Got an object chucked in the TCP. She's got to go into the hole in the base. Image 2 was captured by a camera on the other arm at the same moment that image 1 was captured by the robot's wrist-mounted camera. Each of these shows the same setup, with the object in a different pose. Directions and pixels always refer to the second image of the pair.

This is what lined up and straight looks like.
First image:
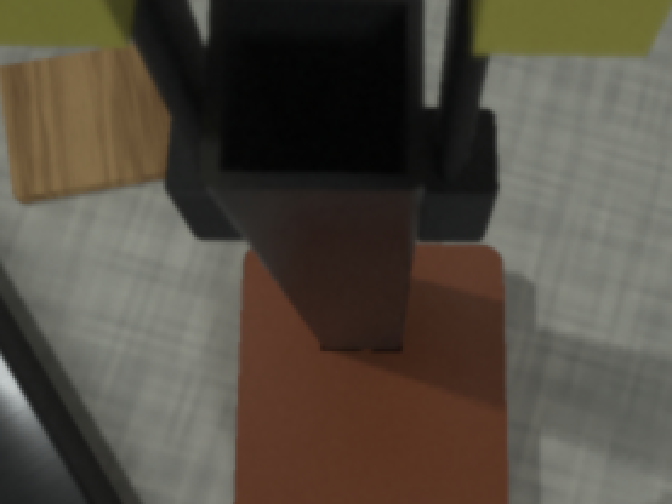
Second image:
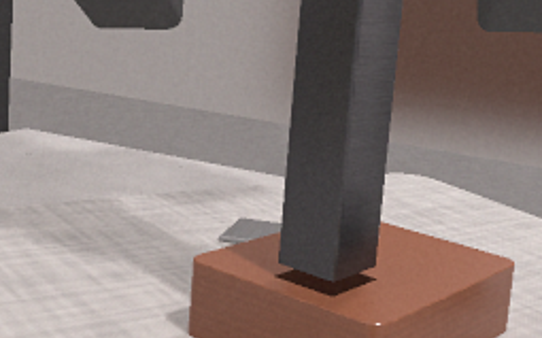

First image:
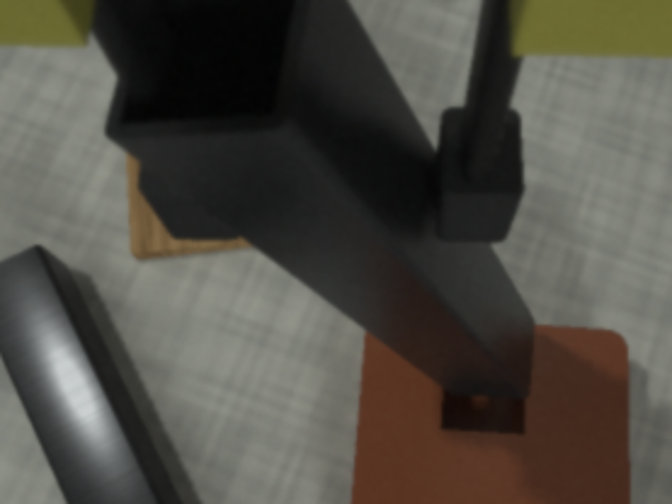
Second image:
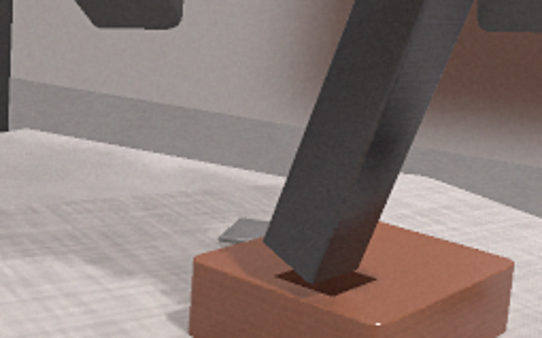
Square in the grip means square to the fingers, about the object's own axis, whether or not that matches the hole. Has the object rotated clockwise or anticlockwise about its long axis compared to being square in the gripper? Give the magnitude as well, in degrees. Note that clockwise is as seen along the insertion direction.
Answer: 8° clockwise
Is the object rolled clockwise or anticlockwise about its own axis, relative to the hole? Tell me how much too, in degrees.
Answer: 3° clockwise
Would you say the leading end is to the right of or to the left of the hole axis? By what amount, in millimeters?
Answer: 4.6 mm left
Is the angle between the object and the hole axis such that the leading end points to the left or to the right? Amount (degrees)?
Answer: 15° left

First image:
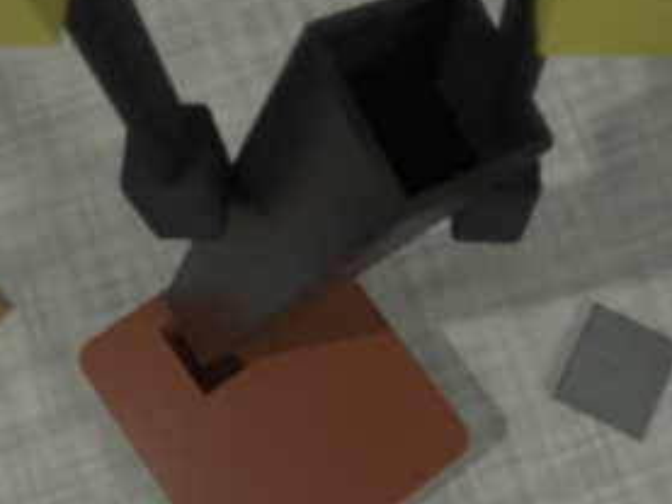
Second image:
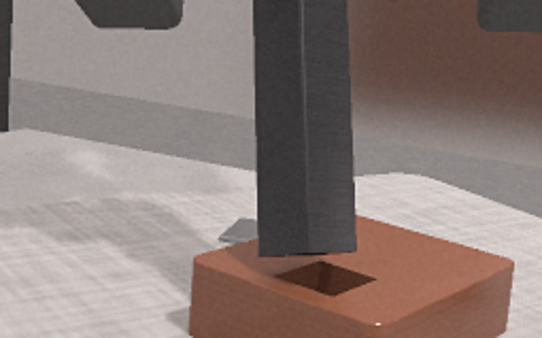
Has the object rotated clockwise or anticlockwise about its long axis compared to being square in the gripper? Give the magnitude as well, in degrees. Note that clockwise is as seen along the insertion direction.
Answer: 31° anticlockwise
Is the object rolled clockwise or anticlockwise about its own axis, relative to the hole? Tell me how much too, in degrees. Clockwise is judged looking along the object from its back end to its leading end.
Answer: 6° clockwise
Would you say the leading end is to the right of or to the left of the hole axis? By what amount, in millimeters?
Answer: 5.5 mm left
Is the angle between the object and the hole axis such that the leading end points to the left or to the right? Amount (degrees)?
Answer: 7° right

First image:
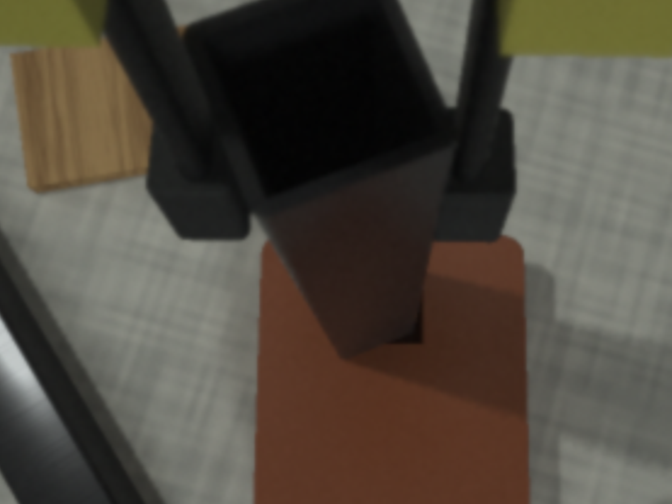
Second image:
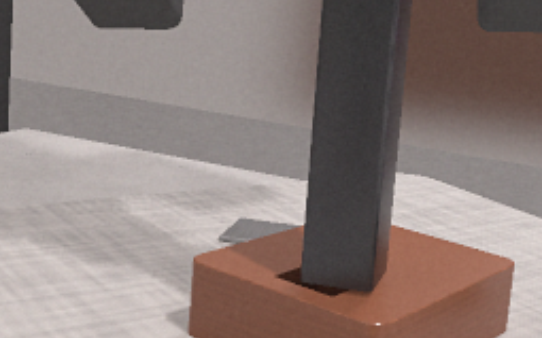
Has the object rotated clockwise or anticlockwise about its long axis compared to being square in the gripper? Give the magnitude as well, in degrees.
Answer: 23° anticlockwise
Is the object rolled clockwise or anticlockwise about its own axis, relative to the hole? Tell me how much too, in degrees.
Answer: 23° anticlockwise
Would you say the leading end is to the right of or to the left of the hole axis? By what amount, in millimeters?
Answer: 4.9 mm right
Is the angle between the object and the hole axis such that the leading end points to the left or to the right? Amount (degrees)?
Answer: 1° right

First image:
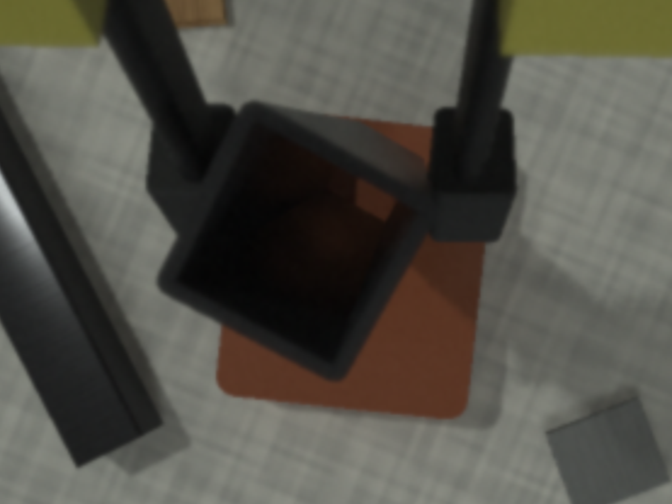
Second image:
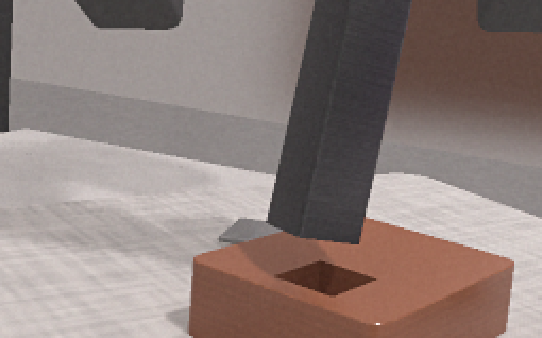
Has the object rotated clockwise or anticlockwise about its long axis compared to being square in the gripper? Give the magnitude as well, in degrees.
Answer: 29° clockwise
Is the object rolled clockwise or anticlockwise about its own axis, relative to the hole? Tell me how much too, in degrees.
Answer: 23° clockwise
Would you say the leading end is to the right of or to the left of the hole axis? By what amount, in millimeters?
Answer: 4.9 mm left
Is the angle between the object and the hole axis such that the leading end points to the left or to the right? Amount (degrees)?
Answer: 7° left

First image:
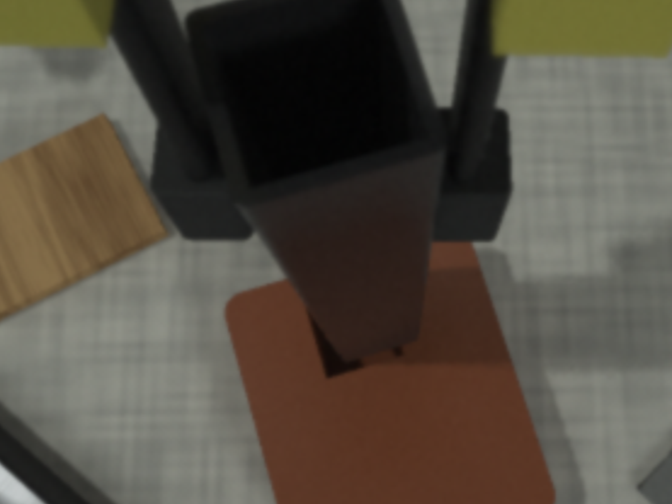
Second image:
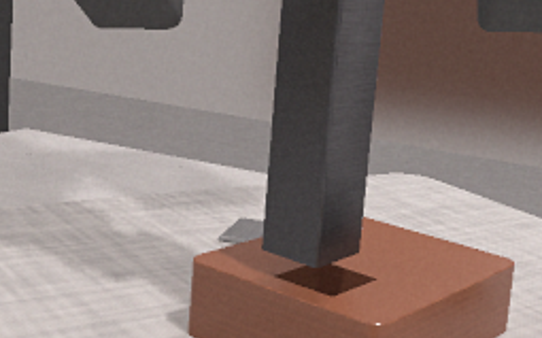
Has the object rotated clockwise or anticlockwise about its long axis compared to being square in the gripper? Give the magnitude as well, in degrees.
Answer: 17° anticlockwise
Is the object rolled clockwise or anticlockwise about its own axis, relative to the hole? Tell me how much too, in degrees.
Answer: 0°
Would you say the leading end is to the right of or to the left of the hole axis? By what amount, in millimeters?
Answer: 4.8 mm left
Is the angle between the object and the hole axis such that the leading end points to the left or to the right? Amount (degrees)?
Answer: 0°
